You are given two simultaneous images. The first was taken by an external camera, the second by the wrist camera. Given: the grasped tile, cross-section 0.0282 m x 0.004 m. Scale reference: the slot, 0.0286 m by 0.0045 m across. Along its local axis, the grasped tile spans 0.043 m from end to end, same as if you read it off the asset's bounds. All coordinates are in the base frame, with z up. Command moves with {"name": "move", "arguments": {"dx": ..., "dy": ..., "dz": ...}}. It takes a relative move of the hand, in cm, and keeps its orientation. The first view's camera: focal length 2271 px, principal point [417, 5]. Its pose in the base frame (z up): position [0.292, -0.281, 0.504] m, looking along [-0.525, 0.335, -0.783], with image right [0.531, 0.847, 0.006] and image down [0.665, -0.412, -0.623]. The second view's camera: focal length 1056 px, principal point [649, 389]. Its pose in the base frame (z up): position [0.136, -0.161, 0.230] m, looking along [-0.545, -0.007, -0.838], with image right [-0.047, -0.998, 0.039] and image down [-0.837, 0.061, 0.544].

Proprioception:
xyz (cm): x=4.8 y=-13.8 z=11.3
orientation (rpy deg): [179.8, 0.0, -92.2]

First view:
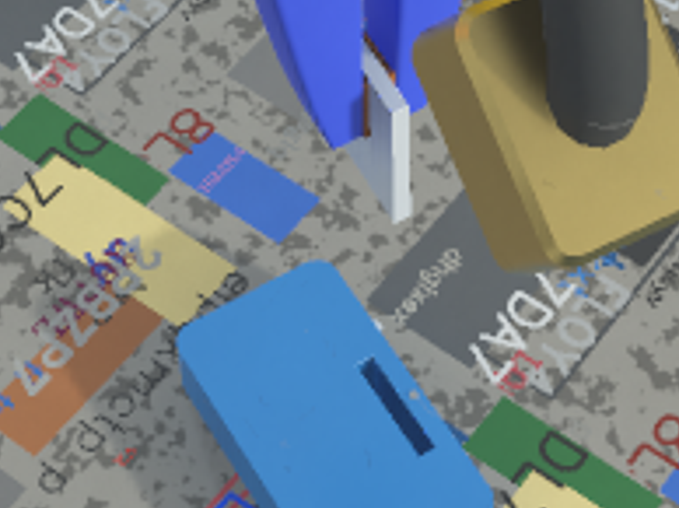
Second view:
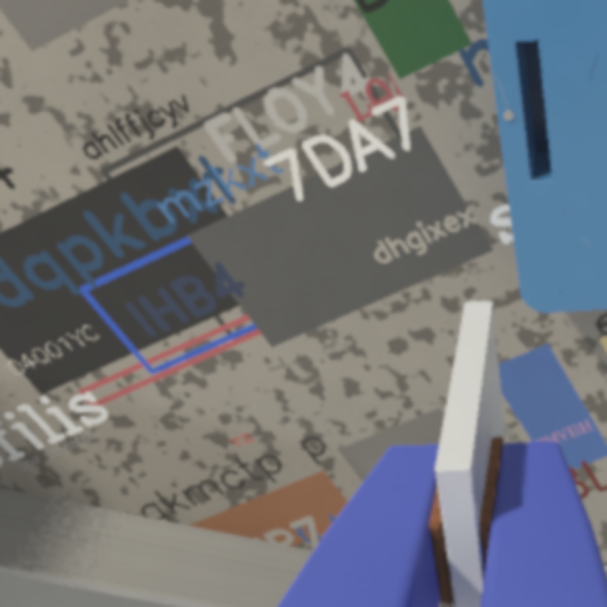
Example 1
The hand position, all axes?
x=4.8 y=-13.8 z=11.3
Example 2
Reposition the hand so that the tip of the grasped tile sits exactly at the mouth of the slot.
{"name": "move", "arguments": {"dx": 1.9, "dy": -0.6, "dz": -7.0}}
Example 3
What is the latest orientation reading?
[179.8, 0.0, -92.2]
